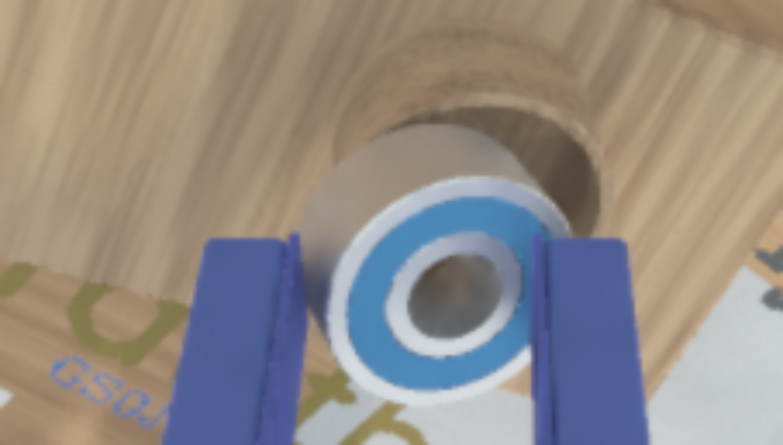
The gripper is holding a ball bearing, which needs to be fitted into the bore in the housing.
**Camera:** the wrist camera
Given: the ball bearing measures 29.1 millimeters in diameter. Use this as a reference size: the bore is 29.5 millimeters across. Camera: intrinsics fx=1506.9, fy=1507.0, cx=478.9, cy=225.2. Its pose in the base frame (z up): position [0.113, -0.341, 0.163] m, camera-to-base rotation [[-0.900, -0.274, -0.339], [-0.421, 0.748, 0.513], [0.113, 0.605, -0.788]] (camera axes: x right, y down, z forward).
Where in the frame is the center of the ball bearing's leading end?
(416, 238)
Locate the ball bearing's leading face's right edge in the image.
(532, 201)
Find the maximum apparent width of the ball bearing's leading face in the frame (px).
254
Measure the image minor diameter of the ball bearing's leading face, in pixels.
203
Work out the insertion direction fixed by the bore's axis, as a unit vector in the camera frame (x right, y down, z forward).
[-0.11, -0.60, 0.79]
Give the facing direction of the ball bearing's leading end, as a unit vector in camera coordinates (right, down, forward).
[-0.36, -0.49, 0.79]
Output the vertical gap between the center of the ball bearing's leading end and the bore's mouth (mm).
4.1
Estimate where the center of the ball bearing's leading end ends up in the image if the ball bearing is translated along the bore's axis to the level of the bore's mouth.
(413, 216)
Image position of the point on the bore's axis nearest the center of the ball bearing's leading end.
(481, 235)
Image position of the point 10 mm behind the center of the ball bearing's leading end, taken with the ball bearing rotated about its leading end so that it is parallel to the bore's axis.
(424, 294)
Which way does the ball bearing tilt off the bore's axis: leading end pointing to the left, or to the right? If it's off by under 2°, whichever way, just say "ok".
Left
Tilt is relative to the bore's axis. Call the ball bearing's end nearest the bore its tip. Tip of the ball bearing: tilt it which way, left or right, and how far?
15° to the right
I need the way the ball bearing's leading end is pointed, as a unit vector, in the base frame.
[0.19, 0.19, -0.96]
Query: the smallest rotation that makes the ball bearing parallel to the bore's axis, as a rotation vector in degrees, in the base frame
[-11, 11, 0]
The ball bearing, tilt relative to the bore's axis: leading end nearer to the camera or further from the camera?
Further
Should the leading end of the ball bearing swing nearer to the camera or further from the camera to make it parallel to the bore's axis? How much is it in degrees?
4° nearer
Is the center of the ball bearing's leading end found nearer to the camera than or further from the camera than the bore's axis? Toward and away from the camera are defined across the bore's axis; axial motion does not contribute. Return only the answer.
Nearer
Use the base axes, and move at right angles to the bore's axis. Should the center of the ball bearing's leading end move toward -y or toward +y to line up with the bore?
-y
